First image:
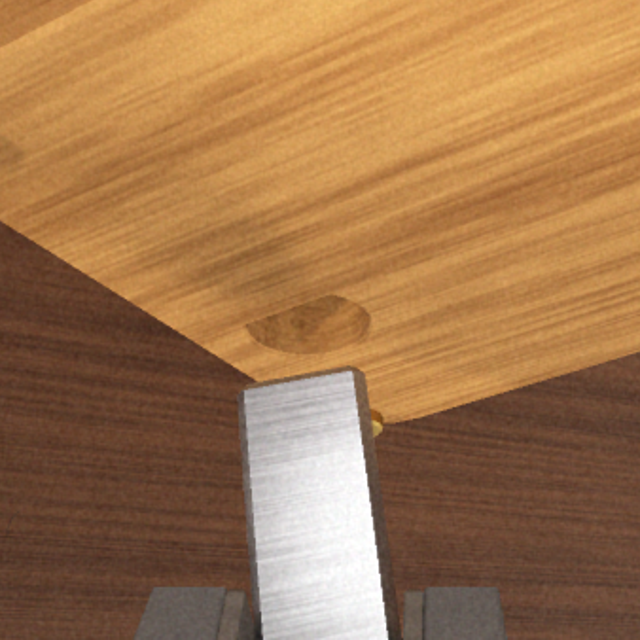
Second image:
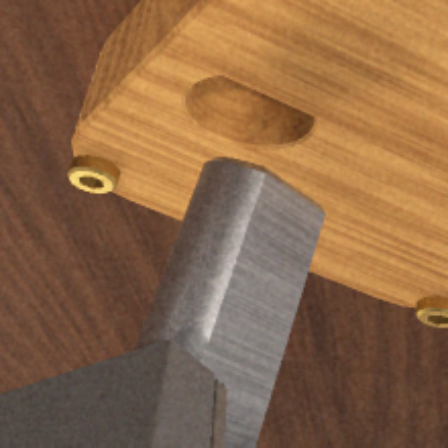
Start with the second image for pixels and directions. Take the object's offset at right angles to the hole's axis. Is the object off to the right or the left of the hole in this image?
The right
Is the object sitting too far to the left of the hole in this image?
No
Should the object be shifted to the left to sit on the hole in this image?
Yes
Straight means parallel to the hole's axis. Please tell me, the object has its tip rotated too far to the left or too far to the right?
Too far to the right.
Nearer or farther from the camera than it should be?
nearer
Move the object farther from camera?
Yes
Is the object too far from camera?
No
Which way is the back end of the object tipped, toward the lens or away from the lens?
Away from the lens
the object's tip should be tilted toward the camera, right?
no
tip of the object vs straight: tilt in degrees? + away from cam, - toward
-16°
